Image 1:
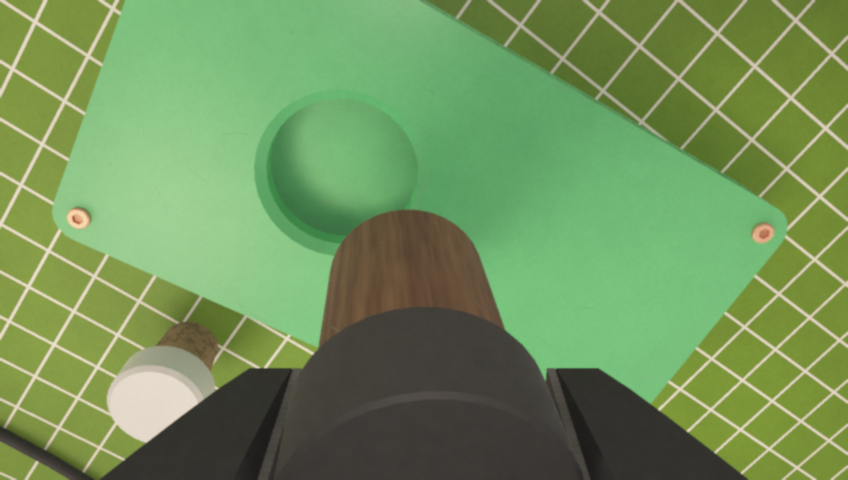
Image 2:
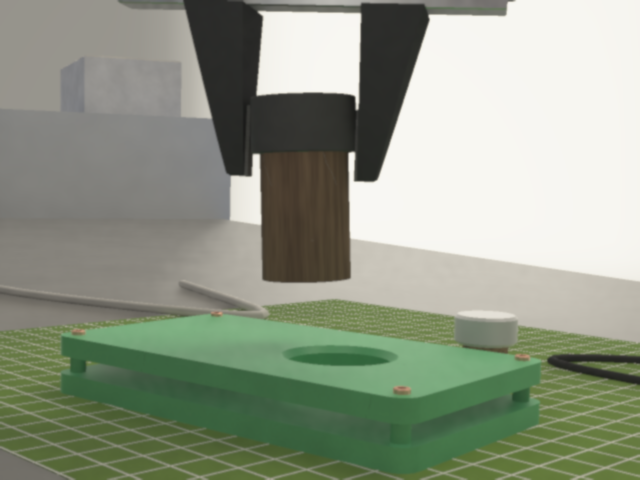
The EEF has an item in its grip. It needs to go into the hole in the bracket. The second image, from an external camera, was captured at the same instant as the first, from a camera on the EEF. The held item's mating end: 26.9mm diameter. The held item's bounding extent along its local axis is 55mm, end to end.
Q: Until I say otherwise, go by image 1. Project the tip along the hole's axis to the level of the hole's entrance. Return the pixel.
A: (406, 236)
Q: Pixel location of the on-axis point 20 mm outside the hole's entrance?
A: (331, 213)
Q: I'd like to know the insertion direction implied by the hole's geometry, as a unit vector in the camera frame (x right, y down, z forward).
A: [-0.02, -0.39, 0.92]
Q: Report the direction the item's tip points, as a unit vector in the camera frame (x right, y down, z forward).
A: [-0.07, -0.39, 0.92]
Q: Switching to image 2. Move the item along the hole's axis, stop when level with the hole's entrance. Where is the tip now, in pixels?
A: (305, 345)
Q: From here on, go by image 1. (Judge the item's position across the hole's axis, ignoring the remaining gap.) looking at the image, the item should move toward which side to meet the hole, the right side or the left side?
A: the left side
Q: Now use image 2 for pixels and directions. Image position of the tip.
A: (306, 278)
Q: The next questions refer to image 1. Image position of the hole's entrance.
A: (341, 177)
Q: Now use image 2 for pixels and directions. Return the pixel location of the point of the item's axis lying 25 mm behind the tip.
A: (305, 195)
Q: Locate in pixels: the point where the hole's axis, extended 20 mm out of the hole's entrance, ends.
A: (341, 286)
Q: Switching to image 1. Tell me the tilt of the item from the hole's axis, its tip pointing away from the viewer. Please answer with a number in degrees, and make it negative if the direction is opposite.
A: 1
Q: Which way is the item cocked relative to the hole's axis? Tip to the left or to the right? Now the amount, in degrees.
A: 2 deg left
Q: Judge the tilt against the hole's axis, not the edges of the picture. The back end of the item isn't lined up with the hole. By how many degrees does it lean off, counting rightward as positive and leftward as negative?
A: +2°
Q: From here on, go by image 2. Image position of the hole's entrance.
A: (339, 355)
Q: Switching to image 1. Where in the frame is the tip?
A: (406, 281)
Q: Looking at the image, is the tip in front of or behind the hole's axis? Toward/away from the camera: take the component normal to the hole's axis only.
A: Behind
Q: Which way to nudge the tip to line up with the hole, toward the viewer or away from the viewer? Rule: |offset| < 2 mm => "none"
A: Toward
